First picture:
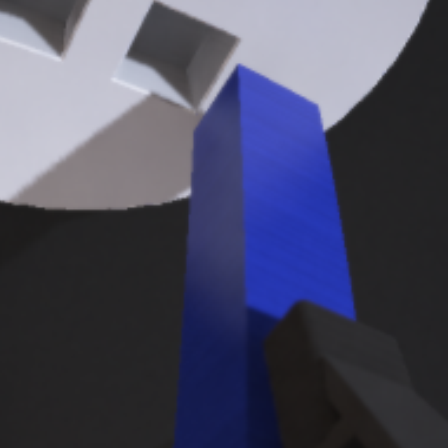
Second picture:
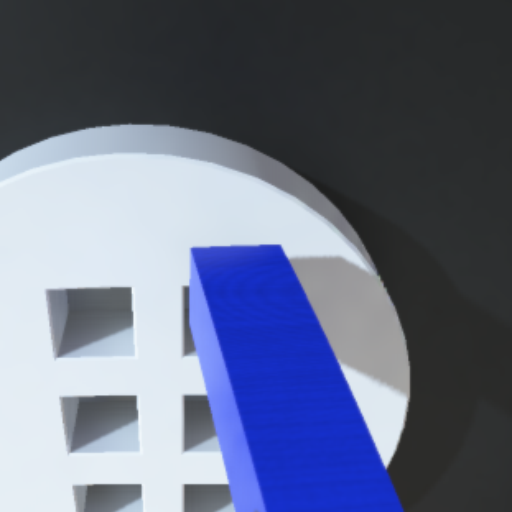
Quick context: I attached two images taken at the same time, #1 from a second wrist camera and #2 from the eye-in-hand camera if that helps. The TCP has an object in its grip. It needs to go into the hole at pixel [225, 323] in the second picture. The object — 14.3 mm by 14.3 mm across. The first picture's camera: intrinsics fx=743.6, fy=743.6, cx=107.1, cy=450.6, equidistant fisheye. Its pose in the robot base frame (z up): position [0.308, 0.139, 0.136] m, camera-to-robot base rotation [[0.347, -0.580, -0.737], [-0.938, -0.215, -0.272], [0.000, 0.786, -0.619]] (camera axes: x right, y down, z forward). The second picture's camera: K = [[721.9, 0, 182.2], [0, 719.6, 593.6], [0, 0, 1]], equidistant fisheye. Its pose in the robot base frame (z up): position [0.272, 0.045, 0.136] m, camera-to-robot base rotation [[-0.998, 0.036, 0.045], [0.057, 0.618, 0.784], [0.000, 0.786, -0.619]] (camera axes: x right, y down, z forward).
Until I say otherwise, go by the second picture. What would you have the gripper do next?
Swing the object's rear end 6.9° to the left and 4.7° nearer to the camera, pivoting on its leading end. Move the object 2 mm to the left and 13 mm further from the camera. Then push it straight in.
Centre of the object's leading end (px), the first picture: (255, 117)
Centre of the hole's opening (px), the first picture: (175, 58)
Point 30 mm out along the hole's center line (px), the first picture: (192, 143)
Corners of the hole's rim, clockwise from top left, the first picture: (153, 1), (238, 40), (195, 112), (114, 78)
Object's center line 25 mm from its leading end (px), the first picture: (261, 214)
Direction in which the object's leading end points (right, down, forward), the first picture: [0.11, -0.83, 0.54]
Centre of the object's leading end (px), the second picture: (233, 283)
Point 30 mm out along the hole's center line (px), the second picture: (234, 423)
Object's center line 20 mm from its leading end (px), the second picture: (259, 355)
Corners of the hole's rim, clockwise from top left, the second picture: (184, 287), (269, 289), (263, 358), (184, 357)
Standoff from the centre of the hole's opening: 10 mm
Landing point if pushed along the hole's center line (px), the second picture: (230, 259)
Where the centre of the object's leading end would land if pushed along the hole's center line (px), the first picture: (246, 92)
